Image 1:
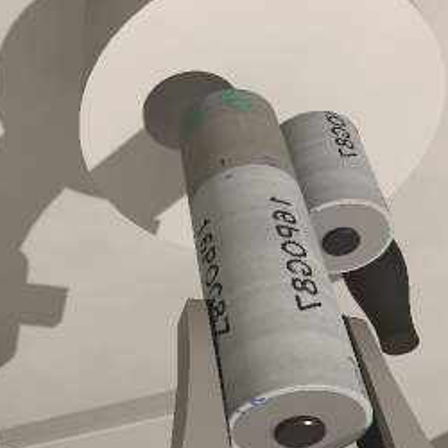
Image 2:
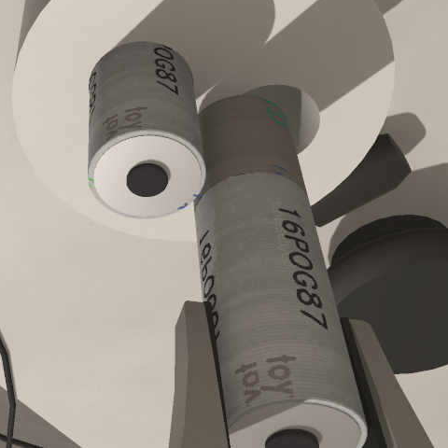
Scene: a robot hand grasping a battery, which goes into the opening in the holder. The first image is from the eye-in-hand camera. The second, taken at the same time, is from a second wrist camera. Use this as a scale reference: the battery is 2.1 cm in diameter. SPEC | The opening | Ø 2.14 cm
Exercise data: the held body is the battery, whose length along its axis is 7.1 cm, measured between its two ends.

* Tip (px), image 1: x=227, y=128
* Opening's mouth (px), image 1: x=191, y=113
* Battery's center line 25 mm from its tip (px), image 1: x=246, y=210
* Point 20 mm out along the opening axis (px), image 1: x=200, y=173
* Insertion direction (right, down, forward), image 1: [0.00, -0.67, 0.74]
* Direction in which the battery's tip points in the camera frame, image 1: [-0.03, -0.68, 0.73]
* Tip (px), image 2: x=238, y=135
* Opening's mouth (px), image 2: x=269, y=126
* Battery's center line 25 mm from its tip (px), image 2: x=252, y=218
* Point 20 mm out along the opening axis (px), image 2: x=285, y=189
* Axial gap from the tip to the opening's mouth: 4 mm
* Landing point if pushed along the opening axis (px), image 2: x=235, y=123
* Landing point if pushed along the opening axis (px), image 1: x=224, y=116
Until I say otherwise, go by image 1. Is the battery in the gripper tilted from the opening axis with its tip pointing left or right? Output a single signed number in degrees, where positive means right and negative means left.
-1
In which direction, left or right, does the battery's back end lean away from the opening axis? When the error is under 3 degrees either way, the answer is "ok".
ok
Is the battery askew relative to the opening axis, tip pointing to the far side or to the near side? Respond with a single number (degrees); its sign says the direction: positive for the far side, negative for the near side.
-1
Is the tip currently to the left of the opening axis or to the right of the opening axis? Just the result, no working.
Right
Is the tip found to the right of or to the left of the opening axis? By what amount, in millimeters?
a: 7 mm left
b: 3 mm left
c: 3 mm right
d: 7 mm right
d
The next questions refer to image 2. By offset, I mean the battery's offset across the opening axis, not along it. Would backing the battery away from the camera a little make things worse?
No
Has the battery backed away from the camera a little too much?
No
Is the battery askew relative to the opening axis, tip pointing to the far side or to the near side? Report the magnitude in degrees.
Far side, 1 degree
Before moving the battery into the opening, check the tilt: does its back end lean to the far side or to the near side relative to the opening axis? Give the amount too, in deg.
Near side, 1 degree
